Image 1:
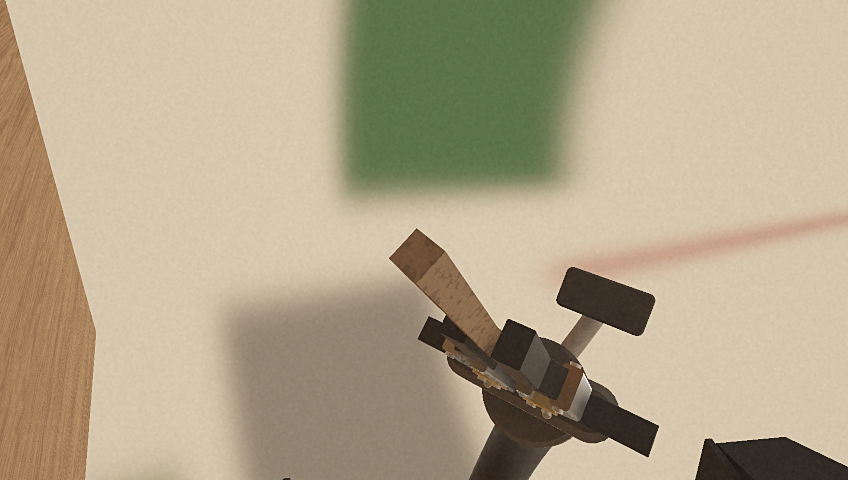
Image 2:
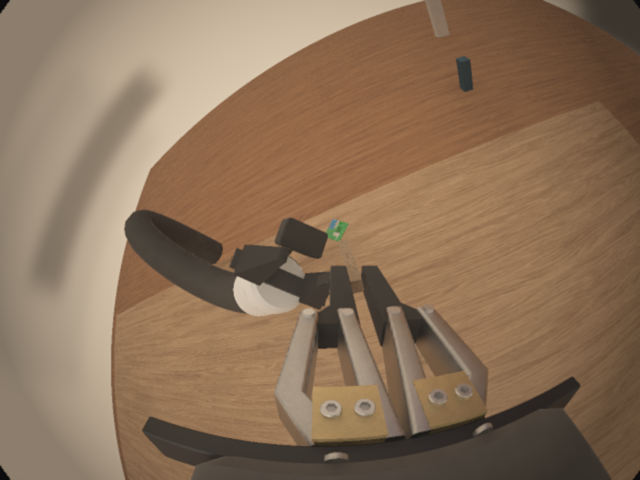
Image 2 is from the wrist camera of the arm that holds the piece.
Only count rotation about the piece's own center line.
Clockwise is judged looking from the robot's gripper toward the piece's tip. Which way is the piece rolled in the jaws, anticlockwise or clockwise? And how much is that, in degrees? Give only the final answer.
Anticlockwise, 16.1 degrees
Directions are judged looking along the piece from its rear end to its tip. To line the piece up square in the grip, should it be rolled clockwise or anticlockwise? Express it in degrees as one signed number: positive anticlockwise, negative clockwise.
-16.1
